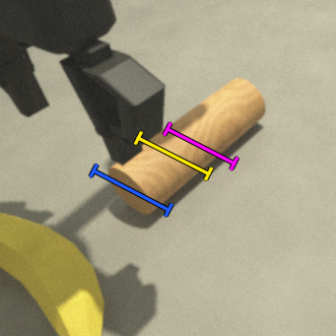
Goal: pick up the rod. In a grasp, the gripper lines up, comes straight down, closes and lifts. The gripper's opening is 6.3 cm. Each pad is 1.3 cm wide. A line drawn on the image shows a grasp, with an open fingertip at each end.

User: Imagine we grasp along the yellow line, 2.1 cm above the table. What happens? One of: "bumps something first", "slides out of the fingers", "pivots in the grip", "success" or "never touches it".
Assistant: success
